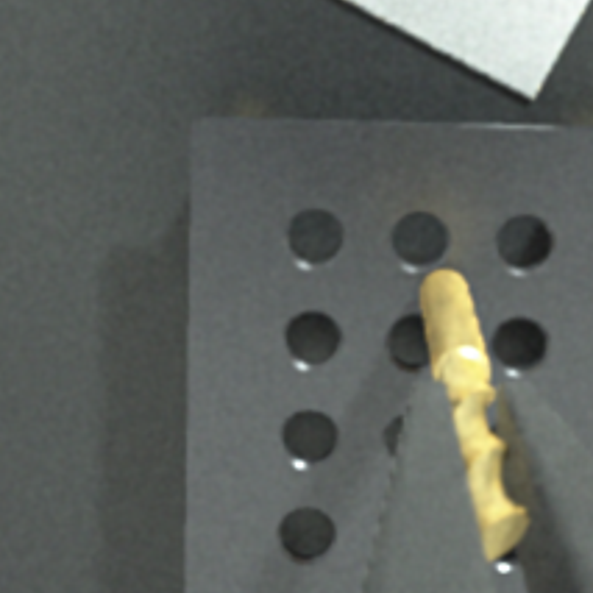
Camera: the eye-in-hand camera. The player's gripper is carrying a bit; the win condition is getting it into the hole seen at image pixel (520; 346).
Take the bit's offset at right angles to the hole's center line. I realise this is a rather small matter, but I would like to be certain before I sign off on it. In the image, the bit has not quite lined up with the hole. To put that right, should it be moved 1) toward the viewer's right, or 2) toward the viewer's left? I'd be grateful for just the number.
1
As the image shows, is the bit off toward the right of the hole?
No
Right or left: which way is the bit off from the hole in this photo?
It's off to the left.
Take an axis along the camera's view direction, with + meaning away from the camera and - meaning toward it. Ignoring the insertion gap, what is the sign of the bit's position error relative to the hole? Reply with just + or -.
-
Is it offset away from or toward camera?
Toward
